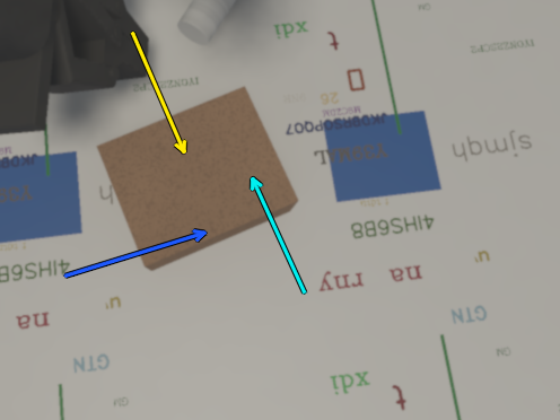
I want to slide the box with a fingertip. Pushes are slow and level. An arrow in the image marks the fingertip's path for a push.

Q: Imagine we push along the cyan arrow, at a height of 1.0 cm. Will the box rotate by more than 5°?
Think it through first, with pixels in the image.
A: The push goes from (304, 292) to (252, 178).
In the image, it goes mostly up.
The center of mass is at (197, 180).
The push's line passes right of the center of mass.
Pushing up, right of the center of mass, turns it counterclockwise.
Answer: Yes.
